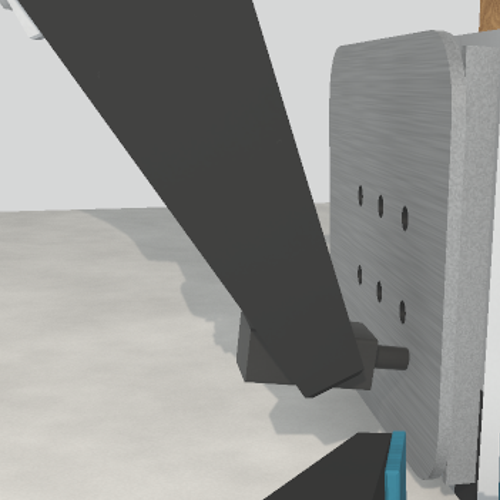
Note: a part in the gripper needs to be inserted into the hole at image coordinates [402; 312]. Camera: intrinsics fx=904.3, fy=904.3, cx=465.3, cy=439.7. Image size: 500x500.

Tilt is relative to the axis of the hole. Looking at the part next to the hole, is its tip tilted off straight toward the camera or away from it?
Its tip is tilted off away from the camera.
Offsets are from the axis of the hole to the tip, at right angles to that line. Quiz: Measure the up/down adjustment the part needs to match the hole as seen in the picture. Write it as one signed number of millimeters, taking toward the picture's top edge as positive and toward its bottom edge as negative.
+12.6 mm
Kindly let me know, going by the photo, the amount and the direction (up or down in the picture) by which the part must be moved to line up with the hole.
Up, 12.6 mm
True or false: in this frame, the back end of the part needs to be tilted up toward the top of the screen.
False
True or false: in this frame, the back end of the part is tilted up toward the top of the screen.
True
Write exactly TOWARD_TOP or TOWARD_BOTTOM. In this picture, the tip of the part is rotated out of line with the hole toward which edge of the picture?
TOWARD_BOTTOM
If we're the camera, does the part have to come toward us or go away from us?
away from us
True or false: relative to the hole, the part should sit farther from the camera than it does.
True
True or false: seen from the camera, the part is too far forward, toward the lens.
True
